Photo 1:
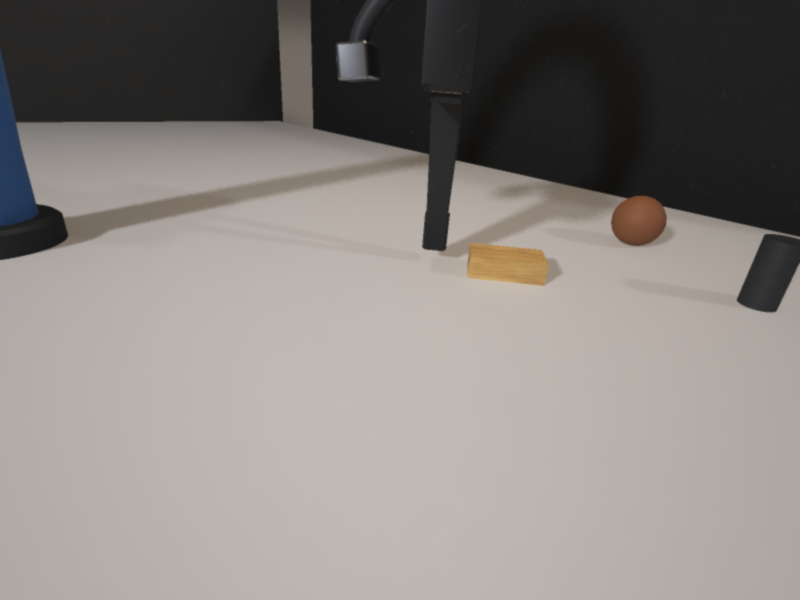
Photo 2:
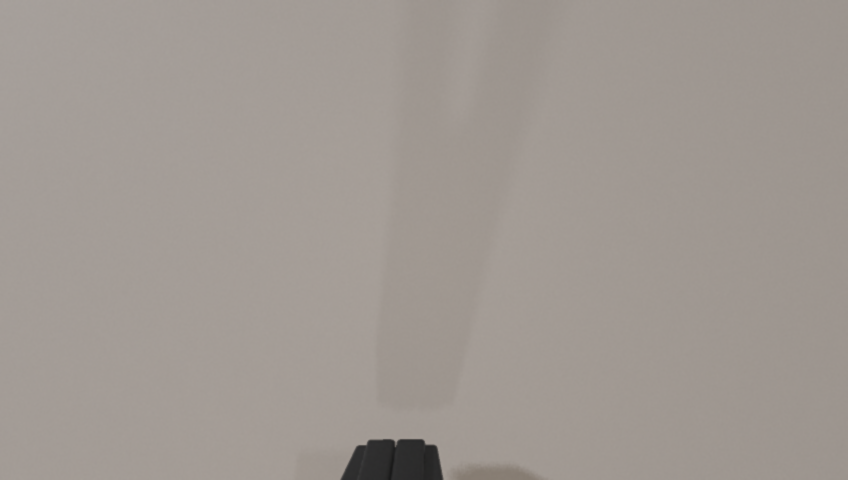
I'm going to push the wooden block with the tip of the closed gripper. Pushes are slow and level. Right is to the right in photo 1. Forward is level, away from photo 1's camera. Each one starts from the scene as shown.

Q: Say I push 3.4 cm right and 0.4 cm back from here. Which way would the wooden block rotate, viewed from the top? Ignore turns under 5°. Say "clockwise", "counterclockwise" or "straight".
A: clockwise

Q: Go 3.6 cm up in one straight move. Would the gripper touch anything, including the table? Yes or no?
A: No

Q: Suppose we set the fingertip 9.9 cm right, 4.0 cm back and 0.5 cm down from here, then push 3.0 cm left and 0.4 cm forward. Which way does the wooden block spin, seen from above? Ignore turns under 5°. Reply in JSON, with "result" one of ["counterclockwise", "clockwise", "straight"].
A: {"result": "clockwise"}
